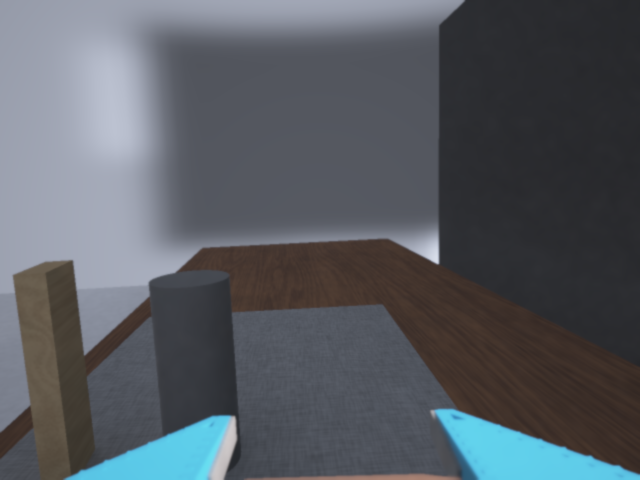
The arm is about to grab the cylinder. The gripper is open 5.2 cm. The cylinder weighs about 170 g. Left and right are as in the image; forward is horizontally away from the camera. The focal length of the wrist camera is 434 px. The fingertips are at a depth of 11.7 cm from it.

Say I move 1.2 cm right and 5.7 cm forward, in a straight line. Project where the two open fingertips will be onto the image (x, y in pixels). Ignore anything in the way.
(293, 345) and (423, 341)

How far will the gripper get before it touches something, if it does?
All the way

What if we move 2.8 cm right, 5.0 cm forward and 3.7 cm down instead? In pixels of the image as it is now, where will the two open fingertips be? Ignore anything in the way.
(336, 441) and (468, 437)

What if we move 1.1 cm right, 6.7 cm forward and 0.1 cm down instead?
(293, 338) and (416, 334)

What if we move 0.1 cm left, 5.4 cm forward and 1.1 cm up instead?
(257, 322) and (390, 318)

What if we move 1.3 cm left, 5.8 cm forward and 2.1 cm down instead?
(234, 396) and (361, 392)
